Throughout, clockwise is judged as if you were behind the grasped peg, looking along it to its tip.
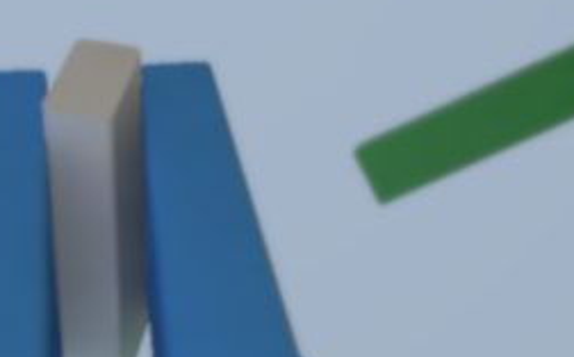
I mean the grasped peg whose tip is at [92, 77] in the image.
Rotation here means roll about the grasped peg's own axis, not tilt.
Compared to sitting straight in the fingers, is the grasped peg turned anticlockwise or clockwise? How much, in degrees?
anticlockwise, 19°

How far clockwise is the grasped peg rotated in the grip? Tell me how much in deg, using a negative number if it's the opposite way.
-19
